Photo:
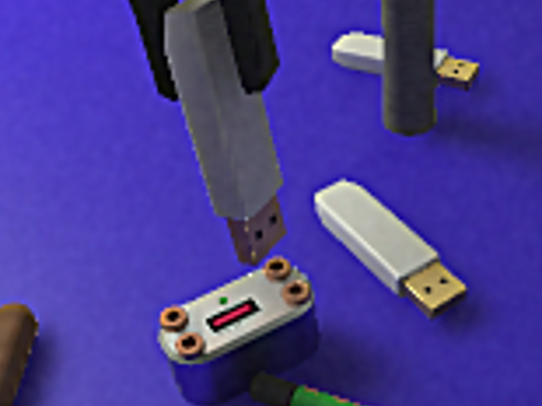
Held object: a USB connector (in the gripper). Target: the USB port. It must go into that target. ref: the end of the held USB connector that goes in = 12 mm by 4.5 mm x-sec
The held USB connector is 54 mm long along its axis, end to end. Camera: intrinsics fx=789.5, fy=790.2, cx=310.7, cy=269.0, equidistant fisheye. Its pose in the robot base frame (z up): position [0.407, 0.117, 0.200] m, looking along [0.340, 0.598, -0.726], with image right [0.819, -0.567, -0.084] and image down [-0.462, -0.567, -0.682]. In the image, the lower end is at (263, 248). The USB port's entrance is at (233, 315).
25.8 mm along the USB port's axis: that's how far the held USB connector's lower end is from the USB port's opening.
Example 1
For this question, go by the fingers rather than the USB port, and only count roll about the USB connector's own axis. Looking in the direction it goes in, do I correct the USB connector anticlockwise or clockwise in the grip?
anticlockwise

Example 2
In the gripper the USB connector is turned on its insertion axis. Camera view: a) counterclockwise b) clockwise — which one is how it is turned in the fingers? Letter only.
b
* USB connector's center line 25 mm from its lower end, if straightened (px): (246, 153)

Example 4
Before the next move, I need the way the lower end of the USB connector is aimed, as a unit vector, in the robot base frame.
[0.00, -0.19, -0.98]

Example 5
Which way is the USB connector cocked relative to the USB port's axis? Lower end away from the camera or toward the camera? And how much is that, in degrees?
10° toward

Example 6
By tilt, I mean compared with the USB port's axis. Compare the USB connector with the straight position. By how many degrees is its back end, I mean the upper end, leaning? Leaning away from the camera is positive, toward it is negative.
+10°

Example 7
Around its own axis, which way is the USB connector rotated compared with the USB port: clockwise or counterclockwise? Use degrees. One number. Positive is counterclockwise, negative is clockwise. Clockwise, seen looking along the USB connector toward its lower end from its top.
30

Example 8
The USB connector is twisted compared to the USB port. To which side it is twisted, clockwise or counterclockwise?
Counterclockwise

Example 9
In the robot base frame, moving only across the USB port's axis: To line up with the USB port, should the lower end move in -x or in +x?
-x

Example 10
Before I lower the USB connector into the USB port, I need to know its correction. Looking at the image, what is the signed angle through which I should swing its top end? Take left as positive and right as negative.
-4°

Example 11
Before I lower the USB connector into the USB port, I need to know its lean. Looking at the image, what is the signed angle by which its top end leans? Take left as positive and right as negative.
4°
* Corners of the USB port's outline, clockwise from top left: (205, 320), (251, 297), (260, 310), (214, 333)
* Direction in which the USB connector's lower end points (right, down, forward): [0.19, 0.78, 0.60]
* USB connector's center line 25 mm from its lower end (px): (234, 142)
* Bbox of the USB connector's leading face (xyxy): [238, 229, 287, 267]
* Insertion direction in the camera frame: [0.08, 0.68, 0.73]
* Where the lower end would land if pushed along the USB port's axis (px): (277, 326)

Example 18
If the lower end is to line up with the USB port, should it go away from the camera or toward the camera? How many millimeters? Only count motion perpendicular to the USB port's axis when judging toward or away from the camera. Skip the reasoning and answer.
6.3 mm away

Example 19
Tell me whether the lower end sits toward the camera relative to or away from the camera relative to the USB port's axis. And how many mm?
6.3 mm toward
